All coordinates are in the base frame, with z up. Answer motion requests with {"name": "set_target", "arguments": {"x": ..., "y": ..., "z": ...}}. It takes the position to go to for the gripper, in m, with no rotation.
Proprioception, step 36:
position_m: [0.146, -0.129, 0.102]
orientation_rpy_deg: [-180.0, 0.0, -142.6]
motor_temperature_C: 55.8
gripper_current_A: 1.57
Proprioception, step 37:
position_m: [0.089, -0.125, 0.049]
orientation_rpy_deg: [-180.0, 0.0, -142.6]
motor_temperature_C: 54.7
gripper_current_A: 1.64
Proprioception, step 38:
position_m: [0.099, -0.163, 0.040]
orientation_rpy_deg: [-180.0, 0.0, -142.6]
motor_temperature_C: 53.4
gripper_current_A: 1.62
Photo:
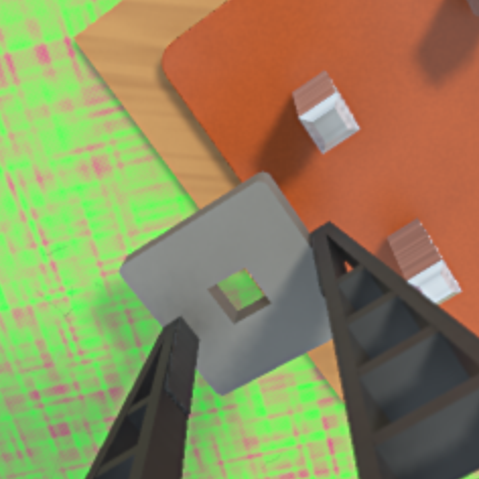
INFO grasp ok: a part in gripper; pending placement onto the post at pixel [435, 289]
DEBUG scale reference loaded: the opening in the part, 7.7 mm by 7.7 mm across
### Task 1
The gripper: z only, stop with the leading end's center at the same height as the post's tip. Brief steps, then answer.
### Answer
Now at [0.099, -0.163, 0.040]
Move by [0.000, 0.000, -0.002]
x: 0.099 + 0.000 = 0.099
y: -0.163 + 0.000 = -0.163
z: 0.040 - 0.002 = 0.038
Final answer: {"name": "set_target", "arguments": {"x": 0.099, "y": -0.163, "z": 0.038}}
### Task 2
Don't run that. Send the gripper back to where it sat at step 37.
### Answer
{"name": "set_target", "arguments": {"x": 0.089, "y": -0.125, "z": 0.049}}
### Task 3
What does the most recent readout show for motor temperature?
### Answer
53.4 C
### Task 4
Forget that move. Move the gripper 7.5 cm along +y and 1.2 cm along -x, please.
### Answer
{"name": "set_target", "arguments": {"x": 0.087, "y": -0.088, "z": 0.040}}
